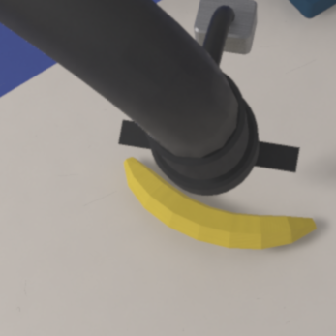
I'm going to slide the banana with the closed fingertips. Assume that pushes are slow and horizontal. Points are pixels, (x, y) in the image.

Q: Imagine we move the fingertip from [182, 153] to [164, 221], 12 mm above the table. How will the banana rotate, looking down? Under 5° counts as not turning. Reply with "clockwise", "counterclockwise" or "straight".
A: counterclockwise

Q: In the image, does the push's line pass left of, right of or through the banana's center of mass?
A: Left of it

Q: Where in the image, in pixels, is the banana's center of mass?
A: [207, 215]

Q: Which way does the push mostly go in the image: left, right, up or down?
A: down
